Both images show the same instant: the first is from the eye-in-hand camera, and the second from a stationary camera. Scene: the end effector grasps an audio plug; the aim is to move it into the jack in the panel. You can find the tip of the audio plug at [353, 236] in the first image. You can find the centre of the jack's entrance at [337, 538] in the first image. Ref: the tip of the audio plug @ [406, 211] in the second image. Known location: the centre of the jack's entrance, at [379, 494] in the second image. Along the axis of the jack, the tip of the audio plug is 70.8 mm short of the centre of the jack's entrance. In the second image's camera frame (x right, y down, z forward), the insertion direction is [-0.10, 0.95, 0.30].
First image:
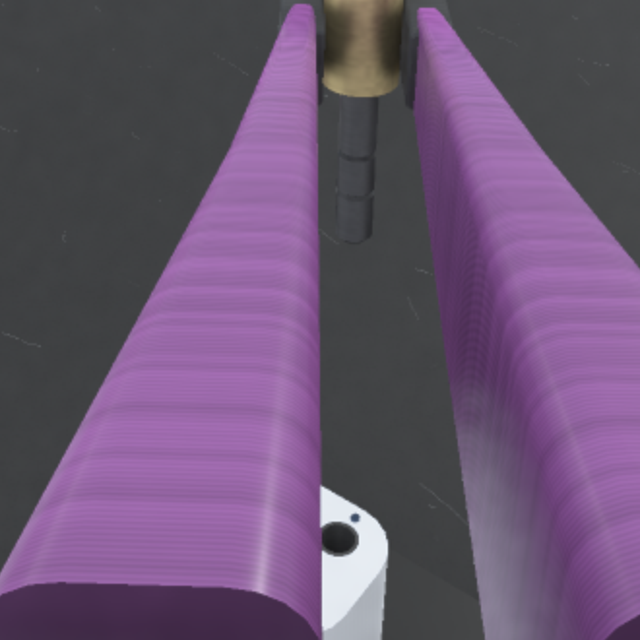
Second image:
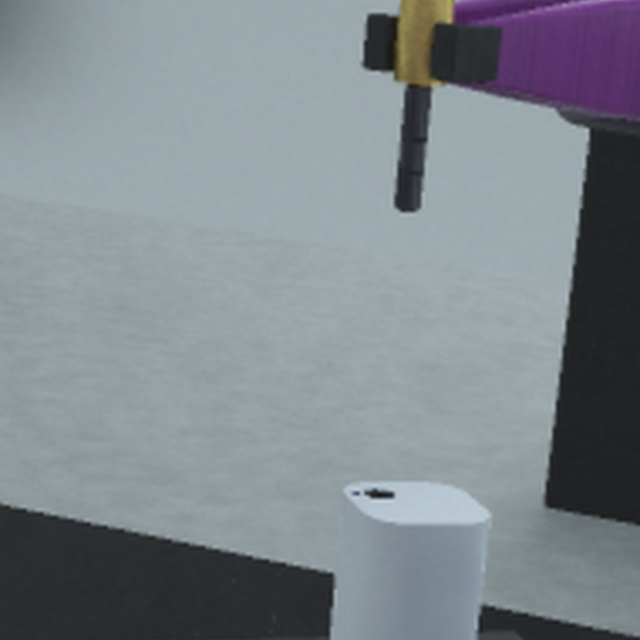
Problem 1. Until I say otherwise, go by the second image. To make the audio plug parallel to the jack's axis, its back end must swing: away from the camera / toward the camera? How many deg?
0 degrees
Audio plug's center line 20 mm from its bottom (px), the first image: [357, 133]
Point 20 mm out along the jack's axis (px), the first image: [341, 461]
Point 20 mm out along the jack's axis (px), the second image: [387, 416]
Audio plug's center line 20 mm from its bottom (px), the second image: [415, 126]
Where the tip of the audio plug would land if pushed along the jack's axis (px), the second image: [379, 494]
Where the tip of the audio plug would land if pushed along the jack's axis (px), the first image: [338, 538]
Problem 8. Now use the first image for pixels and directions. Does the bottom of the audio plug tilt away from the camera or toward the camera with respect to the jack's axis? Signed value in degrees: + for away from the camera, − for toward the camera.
0
